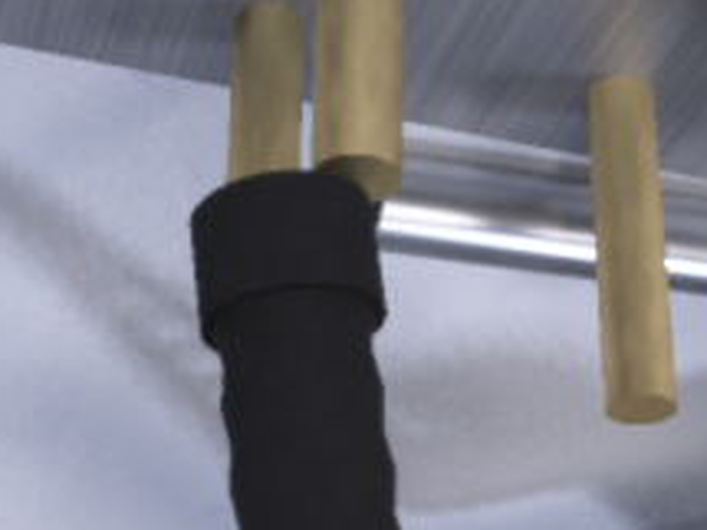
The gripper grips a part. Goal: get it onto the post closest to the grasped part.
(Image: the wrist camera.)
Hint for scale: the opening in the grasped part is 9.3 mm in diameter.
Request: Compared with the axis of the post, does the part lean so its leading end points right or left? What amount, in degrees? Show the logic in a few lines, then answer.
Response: Leading end at [280, 213]
20 mm back along its center line: [304, 415]
If it were straight, that would be at [273, 410]
The difference has a component of 31.7 px right
At about 11.51 px/mm, that's 31.7 / 11.51 = 2.8 mm
Its back end leans asin(2.8 / 20) = 8° that way, so its leading end points left
Answer: 8 deg left

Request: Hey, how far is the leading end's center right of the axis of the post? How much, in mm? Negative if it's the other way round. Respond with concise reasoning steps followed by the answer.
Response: Leading end at [280, 213], post at [356, 179]
Gap along the axis ≈ 3.8 mm
Pushed straight on, it lands at [282, 178]
Its miss has a component of 73.9 px left
Scale that way ≈ 10.76 px/mm
Offset = 73.9 / 10.76 = 6.9 mm
Answer: -6.9

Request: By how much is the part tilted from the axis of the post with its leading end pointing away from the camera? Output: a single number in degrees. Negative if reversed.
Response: -3

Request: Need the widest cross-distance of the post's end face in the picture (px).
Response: 92

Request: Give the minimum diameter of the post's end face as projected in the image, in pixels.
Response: 49

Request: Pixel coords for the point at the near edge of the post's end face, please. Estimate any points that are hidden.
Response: [357, 154]

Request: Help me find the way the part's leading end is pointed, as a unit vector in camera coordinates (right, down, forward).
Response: [-0.13, -0.90, 0.42]
